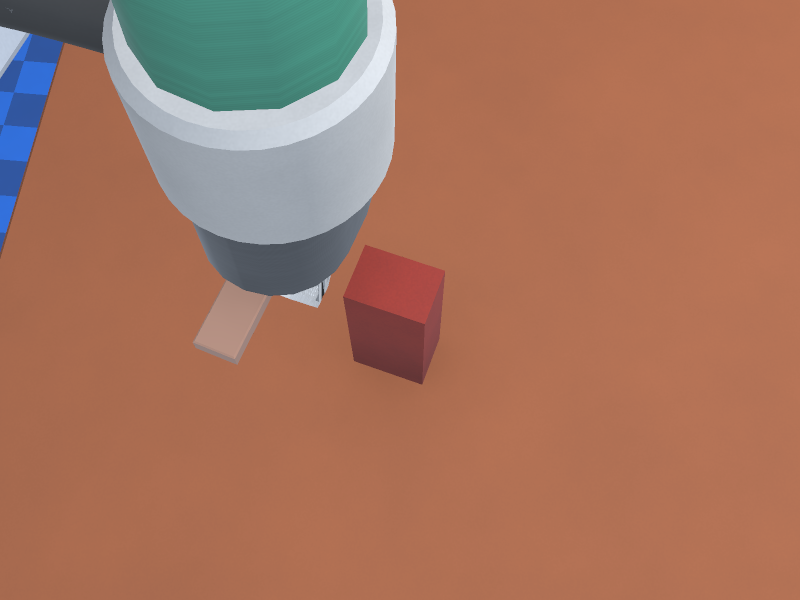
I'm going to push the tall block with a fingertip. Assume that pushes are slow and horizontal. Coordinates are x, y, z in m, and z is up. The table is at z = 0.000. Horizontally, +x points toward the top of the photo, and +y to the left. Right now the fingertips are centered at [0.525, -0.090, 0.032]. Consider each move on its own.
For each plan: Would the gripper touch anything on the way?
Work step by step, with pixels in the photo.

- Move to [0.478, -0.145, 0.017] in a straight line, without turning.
Path of the gripper's tip: [304, 289] to [450, 421]
Height above the table: 0.032 m to 0.017 m
After 0.012 m, a finger hits the tall block at [350, 278].
Answer: Yes.

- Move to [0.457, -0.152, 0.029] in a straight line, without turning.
Path of the gripper's tip: [304, 289] to [475, 470]
Height above the table: 0.032 m to 0.029 m
After 0.012 m, a finger hits the tall block at [349, 281].
Answer: Yes.
